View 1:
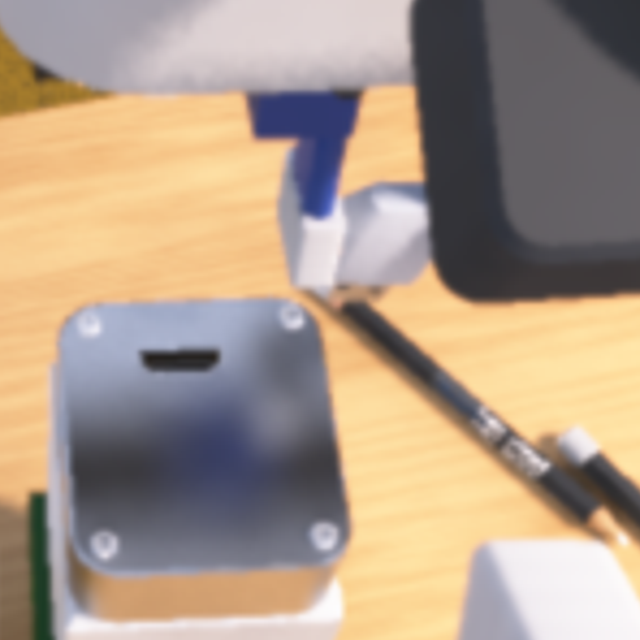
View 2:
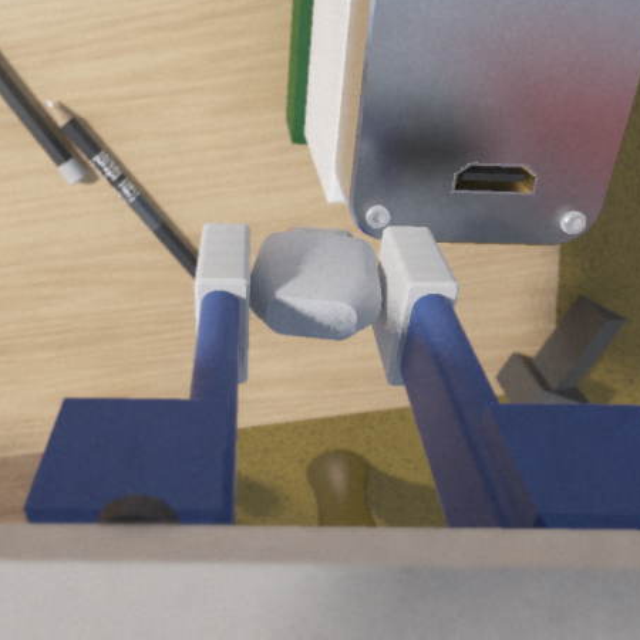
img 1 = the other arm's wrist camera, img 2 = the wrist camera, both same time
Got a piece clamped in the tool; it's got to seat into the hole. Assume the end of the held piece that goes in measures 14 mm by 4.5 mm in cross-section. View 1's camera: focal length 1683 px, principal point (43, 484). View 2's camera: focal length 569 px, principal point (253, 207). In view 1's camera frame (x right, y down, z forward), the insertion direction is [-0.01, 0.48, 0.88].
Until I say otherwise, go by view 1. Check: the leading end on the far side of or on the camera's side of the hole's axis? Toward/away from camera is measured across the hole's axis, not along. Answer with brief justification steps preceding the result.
View 1: leading end at (349, 290), hole at (180, 360)
View 2: leading end at (319, 238), hole at (495, 178)
Let g be the gap along the axis, d the offset away from view 1's camera, and s the offset to the right in view 1
s ≈ 26.6 mm
In view 1 it looks 16.6 mm out along the axis: 0.55 g + 0.83 d - 0.07 s = 16.6
In view 2 it looks 28.2 mm across the axis (down is positive): 0.94 d + 0.33 s = 28.2
Solving: g = 2.4 mm, d = 20.7 mm
Final answer: Far side
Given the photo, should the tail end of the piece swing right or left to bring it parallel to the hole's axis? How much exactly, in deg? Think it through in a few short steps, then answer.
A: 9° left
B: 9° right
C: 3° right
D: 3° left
Leading end at (349, 290)
20 mm back along its center line: (388, 227)
If it were straight, that would be at (369, 222)
The difference has a component of 19.6 px right
At about 5.99 px/mm, that's 19.6 / 5.99 = 3.3 mm
Its tail end leans asin(3.3 / 20) = 9° that way, so its leading end points left
Final answer: A
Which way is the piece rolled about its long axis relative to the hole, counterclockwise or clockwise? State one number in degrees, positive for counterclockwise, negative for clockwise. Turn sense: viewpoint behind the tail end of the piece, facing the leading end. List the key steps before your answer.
Across its leading end, its midline runs from (312, 289) to (386, 292)
Matched to the hole, that would run from (312, 288) to (386, 292)
So it's rolled about 1° counterclockwise
Final answer: 1
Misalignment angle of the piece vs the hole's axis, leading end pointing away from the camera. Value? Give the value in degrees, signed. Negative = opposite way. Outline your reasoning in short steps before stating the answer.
Leading end at (349, 290)
20 mm back along its center line: (388, 227)
If it were straight, that would be at (369, 222)
The difference has a component of 0.6 px towards the camera
At about 4.69 px/mm, that's 0.6 / 4.69 = 0.1 mm
Its tail end leans asin(0.1 / 20) = 0° that way
Final answer: 0
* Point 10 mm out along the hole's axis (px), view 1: (185, 328)
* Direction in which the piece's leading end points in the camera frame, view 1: [-0.17, 0.43, 0.89]
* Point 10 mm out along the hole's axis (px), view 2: (520, 199)
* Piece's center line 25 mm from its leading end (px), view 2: (312, 304)
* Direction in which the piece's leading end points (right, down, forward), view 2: [0.15, -0.33, 0.93]
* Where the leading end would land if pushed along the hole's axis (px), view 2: (317, 233)
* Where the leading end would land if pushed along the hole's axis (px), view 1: (347, 298)
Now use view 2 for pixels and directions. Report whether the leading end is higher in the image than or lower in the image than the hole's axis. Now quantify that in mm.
Lower, 10.9 mm
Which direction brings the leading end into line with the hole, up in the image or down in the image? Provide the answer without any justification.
Up
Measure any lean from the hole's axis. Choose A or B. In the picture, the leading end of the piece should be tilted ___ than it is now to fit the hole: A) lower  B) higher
B
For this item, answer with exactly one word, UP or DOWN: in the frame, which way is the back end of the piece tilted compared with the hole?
UP
